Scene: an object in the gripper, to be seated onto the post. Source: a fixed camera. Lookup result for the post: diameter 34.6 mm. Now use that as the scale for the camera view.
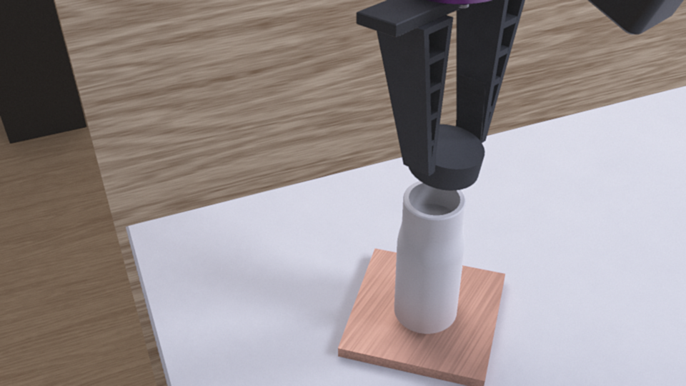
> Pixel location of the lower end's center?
[442, 167]
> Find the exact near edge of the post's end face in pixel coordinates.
[432, 218]
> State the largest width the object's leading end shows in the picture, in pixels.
72
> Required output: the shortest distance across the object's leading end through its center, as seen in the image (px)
43
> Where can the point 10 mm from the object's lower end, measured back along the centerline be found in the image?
[446, 152]
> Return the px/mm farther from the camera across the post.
1.2
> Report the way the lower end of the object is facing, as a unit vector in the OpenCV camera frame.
[-0.12, 0.75, 0.64]
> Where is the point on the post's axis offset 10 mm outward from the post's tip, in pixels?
[435, 184]
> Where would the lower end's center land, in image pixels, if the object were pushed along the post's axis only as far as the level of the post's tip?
[440, 198]
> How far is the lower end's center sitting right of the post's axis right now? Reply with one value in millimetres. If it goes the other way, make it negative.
3
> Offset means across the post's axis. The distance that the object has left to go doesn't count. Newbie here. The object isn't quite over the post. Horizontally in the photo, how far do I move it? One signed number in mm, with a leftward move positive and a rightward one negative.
+3 mm
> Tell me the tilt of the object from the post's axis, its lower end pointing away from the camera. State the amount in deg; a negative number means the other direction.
-1
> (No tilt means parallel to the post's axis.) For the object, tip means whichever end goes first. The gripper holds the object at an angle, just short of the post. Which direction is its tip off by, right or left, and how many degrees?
Left, 7 degrees
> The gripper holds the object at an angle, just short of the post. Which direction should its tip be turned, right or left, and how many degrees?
Right, 7 degrees
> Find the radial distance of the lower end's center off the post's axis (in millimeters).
3
